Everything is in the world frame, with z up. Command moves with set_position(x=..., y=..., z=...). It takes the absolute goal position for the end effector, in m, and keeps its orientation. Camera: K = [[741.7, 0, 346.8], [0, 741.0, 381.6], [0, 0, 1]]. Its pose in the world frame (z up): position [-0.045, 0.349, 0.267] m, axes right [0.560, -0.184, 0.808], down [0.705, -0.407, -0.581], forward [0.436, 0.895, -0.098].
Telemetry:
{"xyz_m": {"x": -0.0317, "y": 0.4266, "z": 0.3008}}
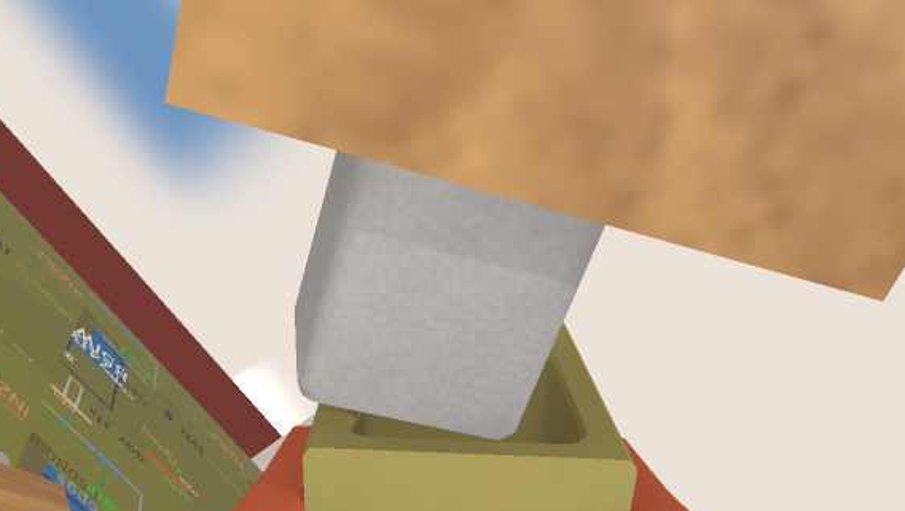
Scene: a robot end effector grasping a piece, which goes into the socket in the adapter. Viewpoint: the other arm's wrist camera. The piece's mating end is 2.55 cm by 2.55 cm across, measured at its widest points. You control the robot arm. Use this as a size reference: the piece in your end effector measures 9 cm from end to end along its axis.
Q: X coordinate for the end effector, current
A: -0.0317 m
